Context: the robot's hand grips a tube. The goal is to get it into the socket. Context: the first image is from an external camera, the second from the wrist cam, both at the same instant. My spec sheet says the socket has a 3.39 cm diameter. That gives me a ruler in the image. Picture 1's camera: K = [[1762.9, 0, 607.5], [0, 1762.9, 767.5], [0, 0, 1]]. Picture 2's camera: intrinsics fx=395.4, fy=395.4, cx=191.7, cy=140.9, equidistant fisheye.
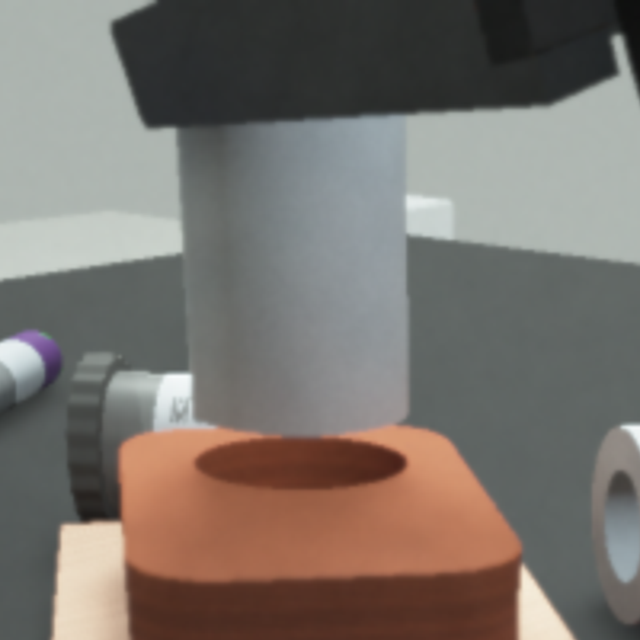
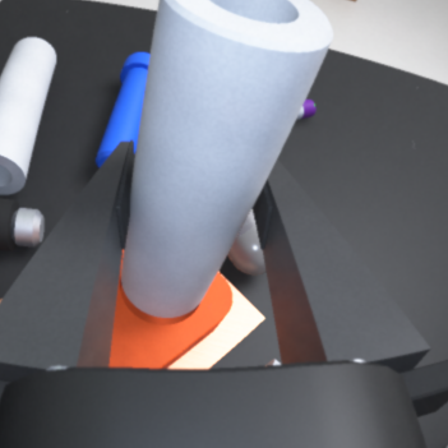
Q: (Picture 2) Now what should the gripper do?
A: It's lined up and straight, so slide it straight in.
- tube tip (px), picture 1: (300, 410)
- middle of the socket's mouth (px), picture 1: (302, 461)
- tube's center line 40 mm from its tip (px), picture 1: (292, 143)
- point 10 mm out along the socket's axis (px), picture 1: (300, 399)
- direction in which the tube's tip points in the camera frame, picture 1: [-0.04, 0.91, 0.41]
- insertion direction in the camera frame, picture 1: [-0.04, 0.91, 0.41]
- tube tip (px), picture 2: (164, 277)
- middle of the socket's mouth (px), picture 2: (161, 286)
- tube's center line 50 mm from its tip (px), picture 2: (188, 201)
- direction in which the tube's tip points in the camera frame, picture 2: [-0.19, 0.71, 0.68]
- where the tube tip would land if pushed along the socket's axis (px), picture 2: (161, 286)
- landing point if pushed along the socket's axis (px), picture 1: (302, 461)
